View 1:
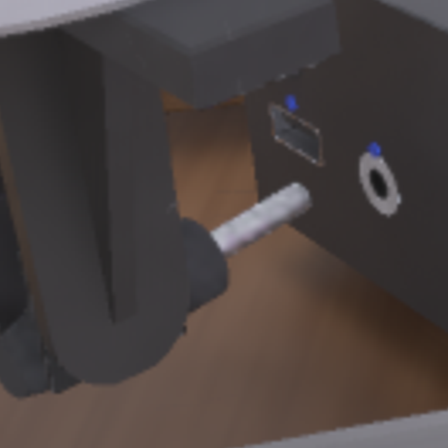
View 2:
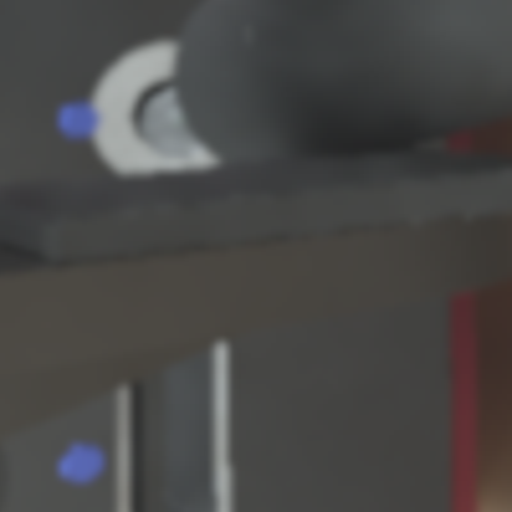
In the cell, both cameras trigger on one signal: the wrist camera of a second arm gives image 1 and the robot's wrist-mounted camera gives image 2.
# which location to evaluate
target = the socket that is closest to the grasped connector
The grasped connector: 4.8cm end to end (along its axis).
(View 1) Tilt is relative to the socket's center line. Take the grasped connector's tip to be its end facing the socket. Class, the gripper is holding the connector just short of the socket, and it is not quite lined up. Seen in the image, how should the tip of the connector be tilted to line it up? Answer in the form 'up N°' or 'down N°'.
down 7°
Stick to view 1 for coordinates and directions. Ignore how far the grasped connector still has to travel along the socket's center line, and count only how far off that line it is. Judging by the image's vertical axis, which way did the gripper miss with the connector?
Up
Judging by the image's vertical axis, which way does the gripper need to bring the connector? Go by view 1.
Down
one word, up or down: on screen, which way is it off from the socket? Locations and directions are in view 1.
up
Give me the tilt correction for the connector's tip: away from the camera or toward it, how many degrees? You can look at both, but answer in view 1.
Toward the camera, 8°
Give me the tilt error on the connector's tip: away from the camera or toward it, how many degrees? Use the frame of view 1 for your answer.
Away from the camera, 8°
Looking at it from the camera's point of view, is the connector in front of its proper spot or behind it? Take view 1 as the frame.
front
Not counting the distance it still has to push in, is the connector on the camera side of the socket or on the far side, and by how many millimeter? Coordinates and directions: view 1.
On the camera side, 1.5 mm.
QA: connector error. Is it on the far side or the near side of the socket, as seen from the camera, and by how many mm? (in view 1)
Near side, 1.5 mm
